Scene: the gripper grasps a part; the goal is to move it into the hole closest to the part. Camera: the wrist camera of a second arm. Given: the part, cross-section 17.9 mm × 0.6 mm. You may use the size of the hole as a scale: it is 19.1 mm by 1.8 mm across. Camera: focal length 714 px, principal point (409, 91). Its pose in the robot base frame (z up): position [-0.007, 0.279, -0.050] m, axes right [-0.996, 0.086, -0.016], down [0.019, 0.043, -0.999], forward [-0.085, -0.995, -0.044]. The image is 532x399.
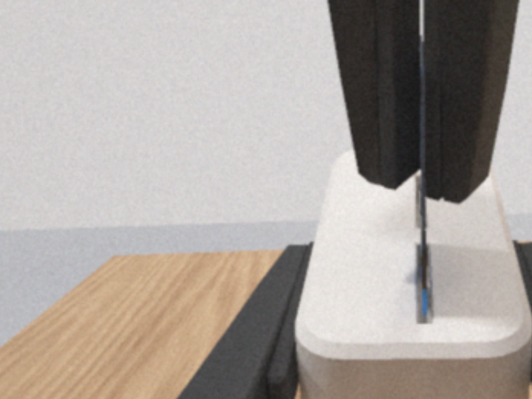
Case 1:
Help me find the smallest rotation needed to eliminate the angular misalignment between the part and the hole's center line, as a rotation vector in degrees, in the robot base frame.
[0, 0, 0]
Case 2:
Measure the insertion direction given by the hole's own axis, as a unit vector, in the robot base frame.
[-0.02, -0.29, -0.96]
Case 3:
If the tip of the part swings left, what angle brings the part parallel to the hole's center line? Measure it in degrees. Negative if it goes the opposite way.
0
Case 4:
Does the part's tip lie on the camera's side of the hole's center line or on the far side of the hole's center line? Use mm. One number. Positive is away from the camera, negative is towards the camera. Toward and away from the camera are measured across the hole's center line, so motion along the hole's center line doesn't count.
1
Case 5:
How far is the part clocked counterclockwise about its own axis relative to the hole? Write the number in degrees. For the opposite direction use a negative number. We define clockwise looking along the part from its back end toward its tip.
0
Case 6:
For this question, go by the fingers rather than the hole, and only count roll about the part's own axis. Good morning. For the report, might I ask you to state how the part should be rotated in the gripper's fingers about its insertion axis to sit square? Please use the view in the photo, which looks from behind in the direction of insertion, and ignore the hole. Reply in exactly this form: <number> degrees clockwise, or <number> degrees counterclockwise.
28 degrees clockwise
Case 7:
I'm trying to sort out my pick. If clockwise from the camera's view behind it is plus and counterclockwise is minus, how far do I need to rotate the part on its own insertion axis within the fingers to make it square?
28°
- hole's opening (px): (423, 279)
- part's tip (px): (423, 276)
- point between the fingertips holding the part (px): (422, 184)
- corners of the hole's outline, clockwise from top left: (416, 243), (428, 243), (432, 322), (418, 322)
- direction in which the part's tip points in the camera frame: [0.01, 0.94, 0.33]
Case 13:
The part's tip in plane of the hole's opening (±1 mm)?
yes
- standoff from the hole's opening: 0 mm
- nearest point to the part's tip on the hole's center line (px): (423, 278)
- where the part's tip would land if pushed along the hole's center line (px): (423, 277)
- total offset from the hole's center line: 1 mm
